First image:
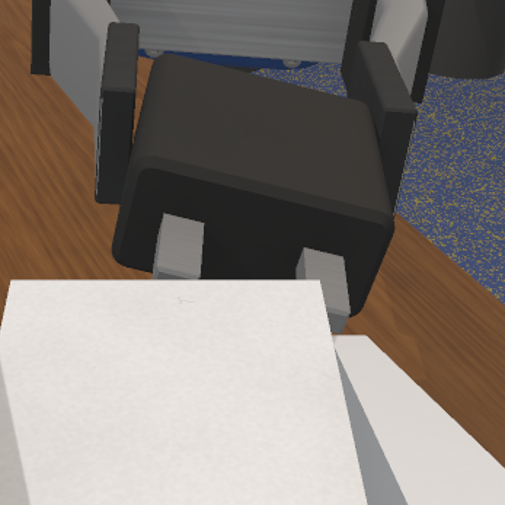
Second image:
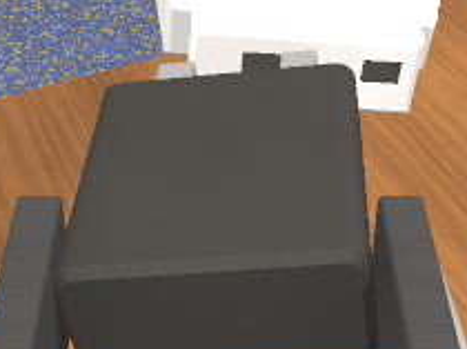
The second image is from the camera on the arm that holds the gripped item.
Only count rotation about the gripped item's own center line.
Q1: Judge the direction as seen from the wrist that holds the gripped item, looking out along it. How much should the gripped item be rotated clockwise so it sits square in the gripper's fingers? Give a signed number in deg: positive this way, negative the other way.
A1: 9
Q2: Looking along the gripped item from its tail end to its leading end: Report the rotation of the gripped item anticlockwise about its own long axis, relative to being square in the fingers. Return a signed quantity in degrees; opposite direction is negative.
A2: 9
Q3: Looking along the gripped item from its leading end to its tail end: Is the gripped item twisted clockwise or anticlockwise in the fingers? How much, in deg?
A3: 9° clockwise
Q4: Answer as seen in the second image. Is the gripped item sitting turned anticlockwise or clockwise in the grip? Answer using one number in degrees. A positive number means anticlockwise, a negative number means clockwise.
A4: 9
